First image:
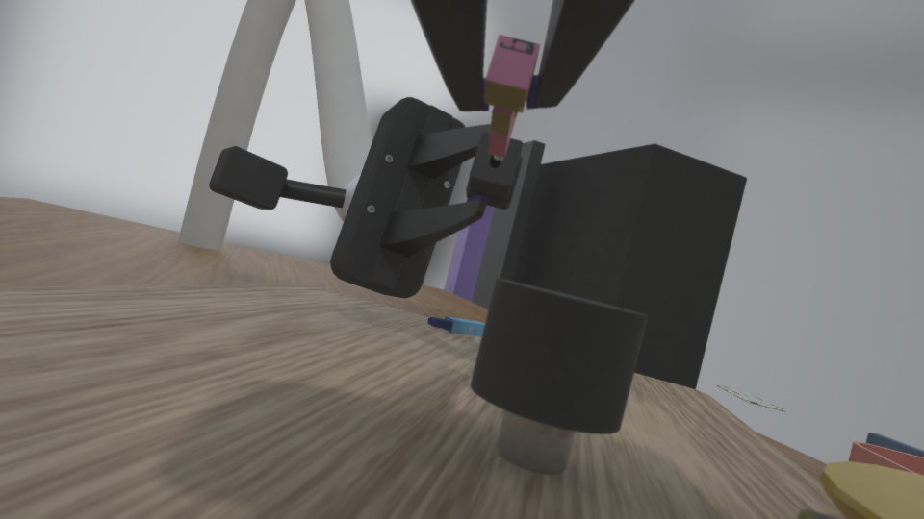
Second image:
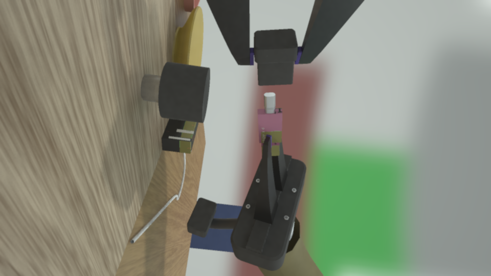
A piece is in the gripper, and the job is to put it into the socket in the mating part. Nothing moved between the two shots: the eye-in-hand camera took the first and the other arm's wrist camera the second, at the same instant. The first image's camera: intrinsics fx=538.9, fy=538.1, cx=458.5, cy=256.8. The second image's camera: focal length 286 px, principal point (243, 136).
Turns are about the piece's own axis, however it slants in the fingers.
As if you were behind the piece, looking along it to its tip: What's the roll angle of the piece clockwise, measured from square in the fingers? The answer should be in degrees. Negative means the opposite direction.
19
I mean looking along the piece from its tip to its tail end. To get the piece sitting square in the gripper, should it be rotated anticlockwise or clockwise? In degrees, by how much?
19° clockwise
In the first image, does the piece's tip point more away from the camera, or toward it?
away
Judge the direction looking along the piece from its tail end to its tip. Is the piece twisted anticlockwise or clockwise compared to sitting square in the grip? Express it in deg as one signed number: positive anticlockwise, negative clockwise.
-19
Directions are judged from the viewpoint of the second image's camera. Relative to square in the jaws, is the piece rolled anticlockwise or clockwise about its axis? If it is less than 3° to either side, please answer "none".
anticlockwise
